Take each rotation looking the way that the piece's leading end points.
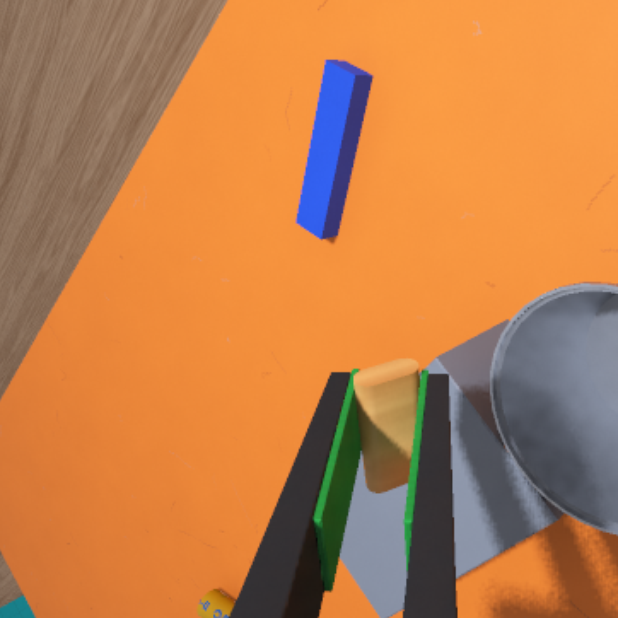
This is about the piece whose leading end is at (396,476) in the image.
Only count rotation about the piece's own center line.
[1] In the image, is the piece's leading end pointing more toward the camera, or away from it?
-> away
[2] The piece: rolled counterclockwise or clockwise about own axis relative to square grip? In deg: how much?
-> 29° counterclockwise
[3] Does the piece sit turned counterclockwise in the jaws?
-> yes
